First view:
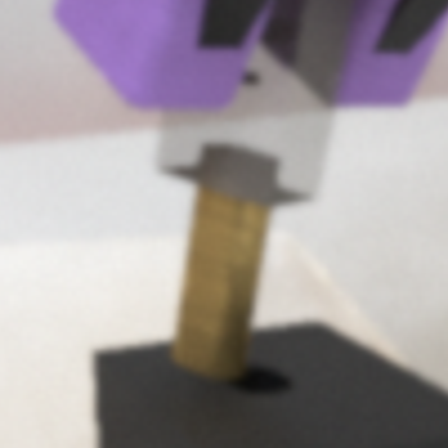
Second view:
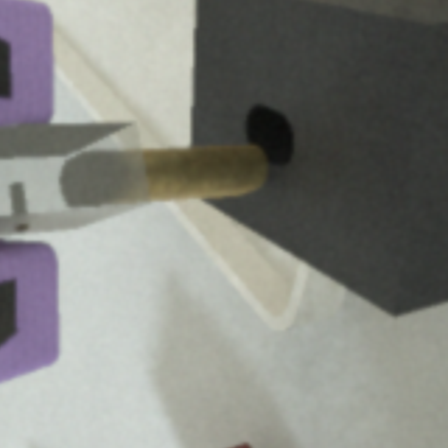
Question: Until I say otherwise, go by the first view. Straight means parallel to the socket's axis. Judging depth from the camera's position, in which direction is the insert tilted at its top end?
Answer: Toward the camera's position
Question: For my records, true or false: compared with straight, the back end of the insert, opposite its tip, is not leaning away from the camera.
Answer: True
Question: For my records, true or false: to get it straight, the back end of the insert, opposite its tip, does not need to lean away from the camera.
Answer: False
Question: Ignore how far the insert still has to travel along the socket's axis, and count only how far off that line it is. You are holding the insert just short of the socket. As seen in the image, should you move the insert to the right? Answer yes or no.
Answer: Yes
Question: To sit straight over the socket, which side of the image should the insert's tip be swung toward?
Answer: Right
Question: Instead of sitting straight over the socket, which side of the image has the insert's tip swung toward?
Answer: Left
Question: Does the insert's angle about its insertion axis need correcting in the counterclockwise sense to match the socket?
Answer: No.
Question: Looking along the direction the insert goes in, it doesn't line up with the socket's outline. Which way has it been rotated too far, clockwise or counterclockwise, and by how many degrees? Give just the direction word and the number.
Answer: counterclockwise 29
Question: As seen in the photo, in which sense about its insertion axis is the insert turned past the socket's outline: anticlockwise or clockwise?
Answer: anticlockwise
